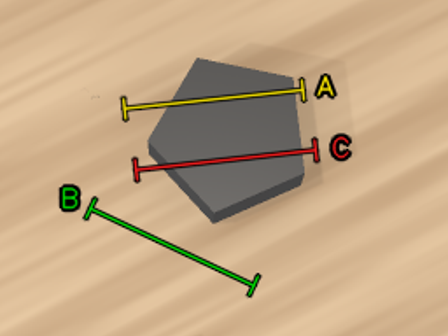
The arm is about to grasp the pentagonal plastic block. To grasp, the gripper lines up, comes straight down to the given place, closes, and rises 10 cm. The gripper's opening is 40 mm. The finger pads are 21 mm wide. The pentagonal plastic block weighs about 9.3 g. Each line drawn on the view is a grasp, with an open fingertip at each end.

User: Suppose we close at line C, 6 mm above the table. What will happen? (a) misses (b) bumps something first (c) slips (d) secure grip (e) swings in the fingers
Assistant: d
